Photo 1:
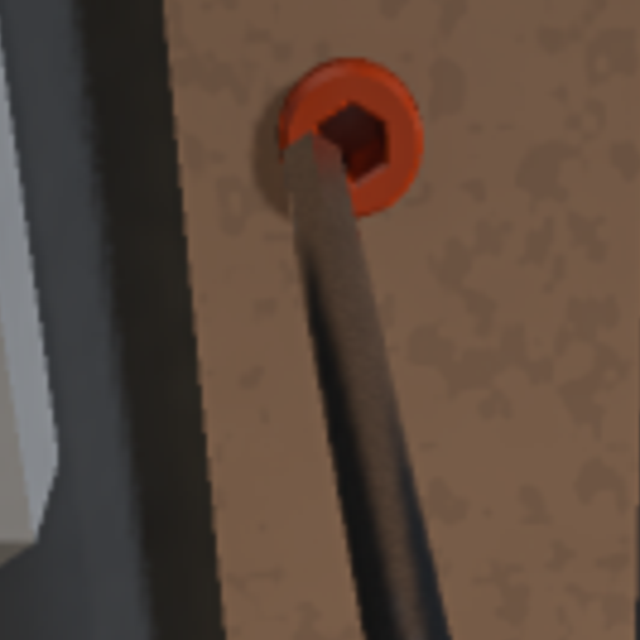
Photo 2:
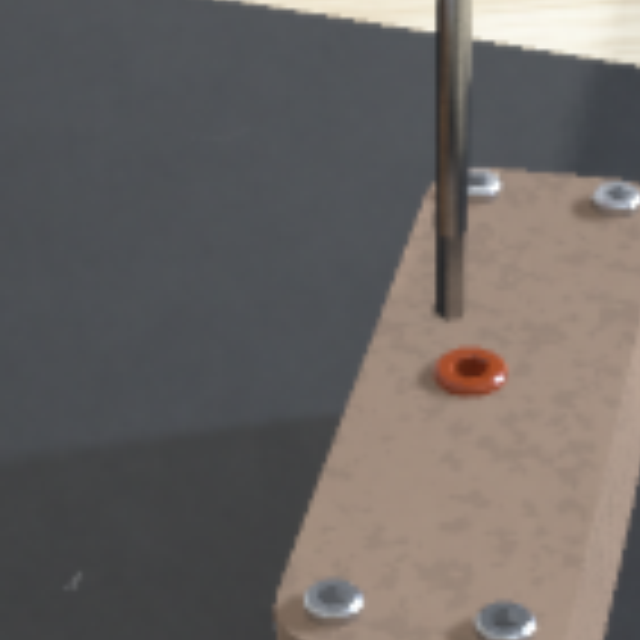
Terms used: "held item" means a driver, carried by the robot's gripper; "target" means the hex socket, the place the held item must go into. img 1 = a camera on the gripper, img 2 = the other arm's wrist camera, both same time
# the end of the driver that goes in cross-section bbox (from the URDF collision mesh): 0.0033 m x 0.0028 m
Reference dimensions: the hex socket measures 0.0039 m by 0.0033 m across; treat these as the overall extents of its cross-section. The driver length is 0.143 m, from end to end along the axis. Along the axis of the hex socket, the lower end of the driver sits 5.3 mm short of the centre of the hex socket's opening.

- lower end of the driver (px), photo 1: [311, 164]
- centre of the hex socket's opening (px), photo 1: [352, 145]
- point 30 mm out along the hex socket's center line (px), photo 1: [411, 400]
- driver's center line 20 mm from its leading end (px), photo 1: [345, 333]
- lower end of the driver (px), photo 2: [449, 313]
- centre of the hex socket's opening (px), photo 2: [470, 366]
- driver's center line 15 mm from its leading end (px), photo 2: [451, 183]
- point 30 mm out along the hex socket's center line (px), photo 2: [476, 101]
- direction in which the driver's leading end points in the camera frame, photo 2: [0.05, 0.74, 0.67]
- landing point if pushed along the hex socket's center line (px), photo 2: [449, 357]
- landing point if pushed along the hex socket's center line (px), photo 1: [303, 125]
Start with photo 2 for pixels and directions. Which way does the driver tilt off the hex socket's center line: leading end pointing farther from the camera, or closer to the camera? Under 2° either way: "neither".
neither
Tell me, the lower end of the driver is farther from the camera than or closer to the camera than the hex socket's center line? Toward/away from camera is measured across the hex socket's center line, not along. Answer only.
farther
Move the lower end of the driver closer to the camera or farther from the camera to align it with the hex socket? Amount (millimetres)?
1 mm closer
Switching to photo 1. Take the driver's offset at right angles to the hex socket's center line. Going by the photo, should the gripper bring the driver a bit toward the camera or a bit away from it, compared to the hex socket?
A bit away from the camera, 1 mm.
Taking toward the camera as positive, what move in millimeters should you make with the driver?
-1 mm
